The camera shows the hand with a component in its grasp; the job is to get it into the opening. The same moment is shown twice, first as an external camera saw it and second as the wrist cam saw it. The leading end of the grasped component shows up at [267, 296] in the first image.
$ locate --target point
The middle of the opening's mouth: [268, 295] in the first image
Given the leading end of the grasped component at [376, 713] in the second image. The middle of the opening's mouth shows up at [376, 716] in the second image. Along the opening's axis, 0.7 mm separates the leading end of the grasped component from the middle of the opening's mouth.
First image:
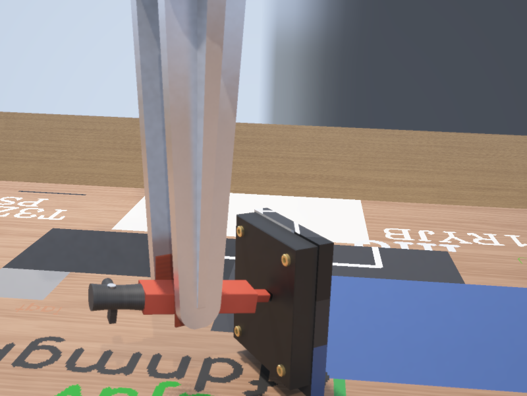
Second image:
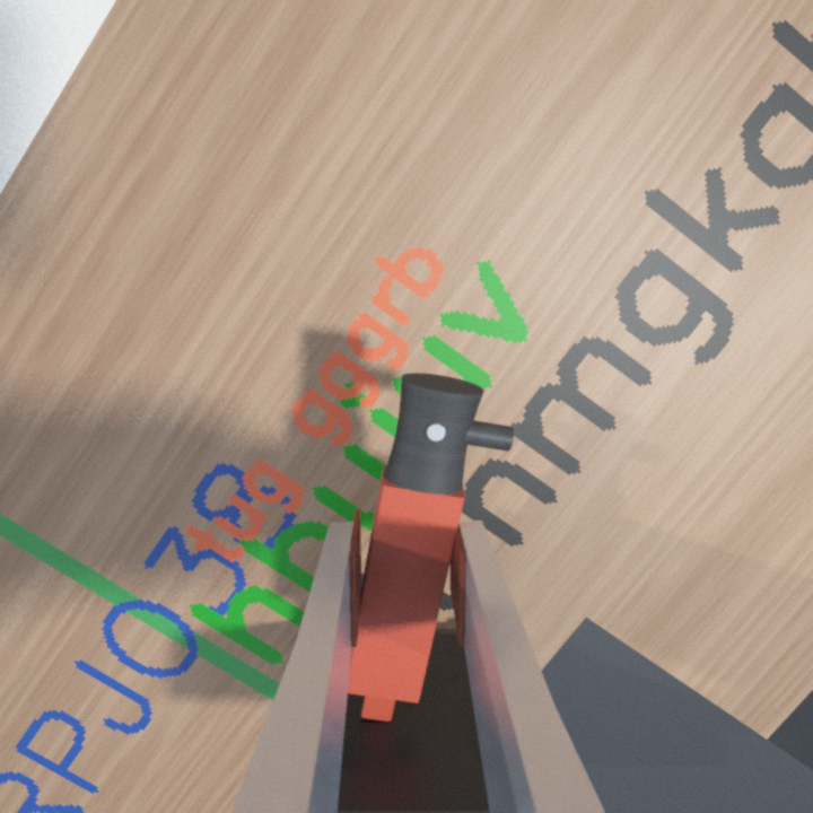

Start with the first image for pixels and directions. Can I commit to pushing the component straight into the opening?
No. Tilt the component's tail end 10 degrees down in the image and 4 degrees toward the camera, pivoting on its tip. Then guide it straight in.
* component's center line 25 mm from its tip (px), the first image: [203, 296]
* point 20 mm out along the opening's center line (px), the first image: [220, 305]
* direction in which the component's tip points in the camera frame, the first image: [0.92, 0.05, 0.39]
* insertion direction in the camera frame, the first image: [0.87, -0.10, 0.48]
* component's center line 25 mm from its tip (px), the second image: [399, 599]
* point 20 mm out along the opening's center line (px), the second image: [378, 617]
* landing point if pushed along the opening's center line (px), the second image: [376, 716]
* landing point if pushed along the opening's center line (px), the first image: [268, 295]
